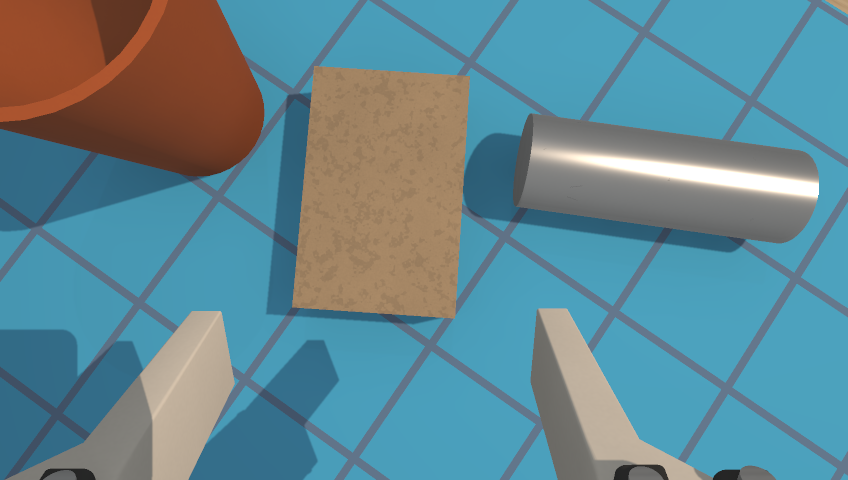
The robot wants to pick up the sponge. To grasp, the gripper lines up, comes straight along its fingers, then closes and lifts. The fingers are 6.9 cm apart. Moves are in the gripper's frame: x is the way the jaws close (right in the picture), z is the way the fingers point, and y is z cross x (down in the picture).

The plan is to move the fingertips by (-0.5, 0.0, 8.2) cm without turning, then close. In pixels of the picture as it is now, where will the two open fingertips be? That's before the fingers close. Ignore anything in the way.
(288, 215) and (477, 214)

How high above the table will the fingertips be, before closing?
4.0 cm

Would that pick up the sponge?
No.

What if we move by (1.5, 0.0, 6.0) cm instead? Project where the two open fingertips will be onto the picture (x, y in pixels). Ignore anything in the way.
(334, 239) and (545, 238)

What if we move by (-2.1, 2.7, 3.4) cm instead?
(211, 357) and (438, 355)

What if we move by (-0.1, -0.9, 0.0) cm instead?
(218, 314) and (532, 312)

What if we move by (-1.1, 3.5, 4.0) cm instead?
(251, 367) and (467, 365)

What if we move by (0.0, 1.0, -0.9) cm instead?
(222, 411) and (536, 409)

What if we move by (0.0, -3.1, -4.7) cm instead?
(67, 365) and (622, 361)

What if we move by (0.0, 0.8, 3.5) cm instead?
(272, 301) and (508, 299)
